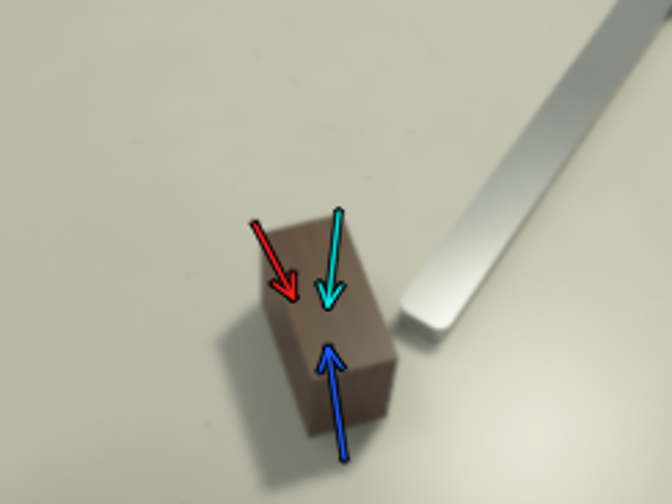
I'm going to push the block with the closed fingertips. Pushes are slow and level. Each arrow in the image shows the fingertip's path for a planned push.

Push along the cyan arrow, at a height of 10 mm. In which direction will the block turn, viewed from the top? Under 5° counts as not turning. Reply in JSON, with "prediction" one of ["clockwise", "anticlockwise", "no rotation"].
{"prediction": "no rotation"}
